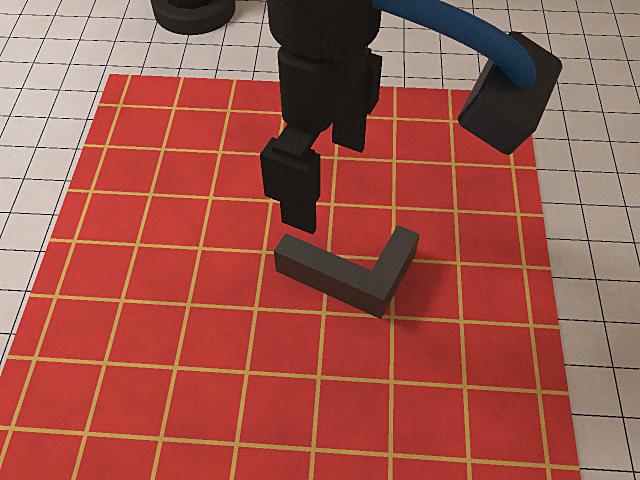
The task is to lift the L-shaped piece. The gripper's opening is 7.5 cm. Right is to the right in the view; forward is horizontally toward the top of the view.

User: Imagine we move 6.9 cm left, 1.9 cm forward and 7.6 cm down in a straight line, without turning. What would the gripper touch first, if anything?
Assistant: Nothing
